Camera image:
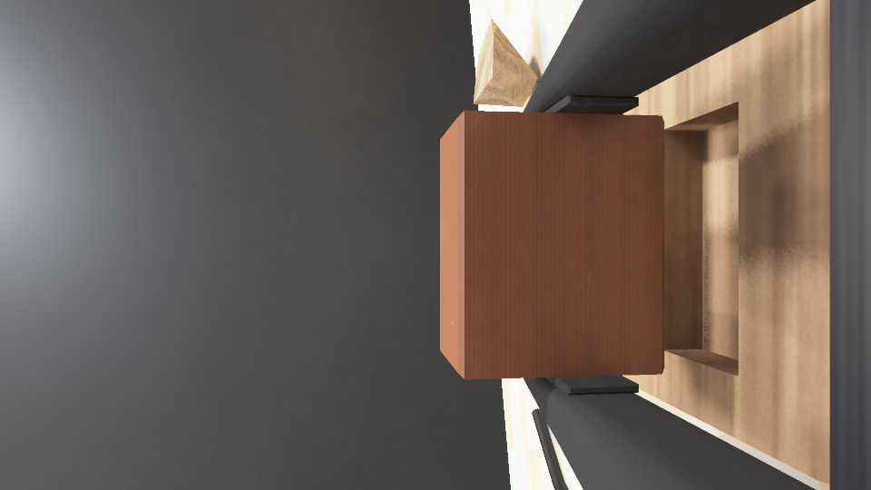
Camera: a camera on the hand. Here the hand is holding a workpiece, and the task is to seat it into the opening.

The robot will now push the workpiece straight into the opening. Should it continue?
Yes. It's lined up and straight, so push it straight in.
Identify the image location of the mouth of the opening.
(696, 239)
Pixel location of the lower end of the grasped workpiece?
(636, 244)
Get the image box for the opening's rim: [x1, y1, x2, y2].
[662, 101, 738, 376]
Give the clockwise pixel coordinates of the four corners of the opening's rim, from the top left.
(662, 130), (738, 101), (738, 376), (662, 350)
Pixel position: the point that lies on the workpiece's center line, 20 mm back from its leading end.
(520, 245)
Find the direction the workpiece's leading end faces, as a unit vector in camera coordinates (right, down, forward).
[0.99, 0.00, 0.12]
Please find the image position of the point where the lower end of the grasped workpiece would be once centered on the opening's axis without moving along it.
(633, 239)
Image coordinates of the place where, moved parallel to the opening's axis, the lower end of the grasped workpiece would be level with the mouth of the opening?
(698, 244)
